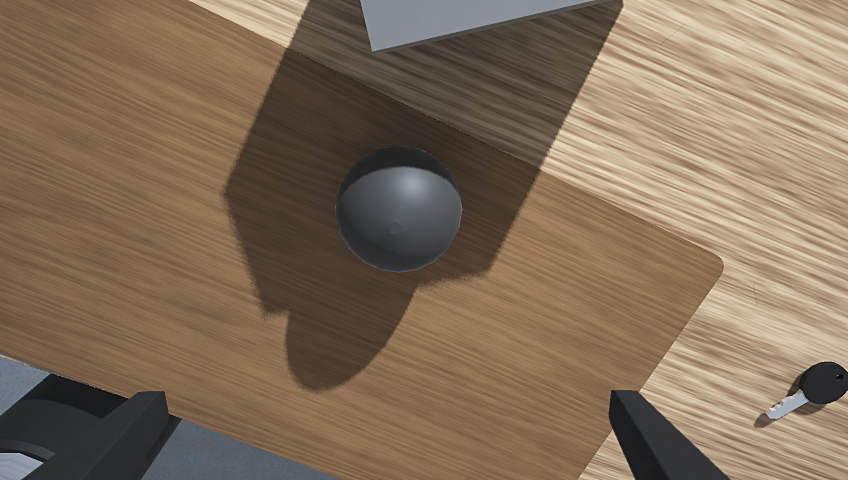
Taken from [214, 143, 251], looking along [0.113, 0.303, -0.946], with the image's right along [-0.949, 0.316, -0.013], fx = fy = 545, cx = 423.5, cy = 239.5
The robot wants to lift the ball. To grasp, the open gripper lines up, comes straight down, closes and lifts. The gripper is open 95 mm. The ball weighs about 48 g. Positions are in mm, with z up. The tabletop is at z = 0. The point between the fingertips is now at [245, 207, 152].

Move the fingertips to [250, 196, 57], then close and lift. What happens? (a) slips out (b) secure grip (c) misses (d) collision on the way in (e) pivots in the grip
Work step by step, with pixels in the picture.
Open fingertips: [255, 229] and [509, 227]
Their height above the table: 57 mm
Way in: clear.
Between the pads: nothing. They close 3 mm short of it.
Answer: c

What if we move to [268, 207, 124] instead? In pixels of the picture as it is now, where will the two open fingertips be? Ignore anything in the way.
[135, 364] and [489, 362]

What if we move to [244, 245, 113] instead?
[283, 424] and [597, 423]

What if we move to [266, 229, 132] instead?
[167, 443] and [523, 443]

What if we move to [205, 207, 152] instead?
[338, 354] and [801, 352]
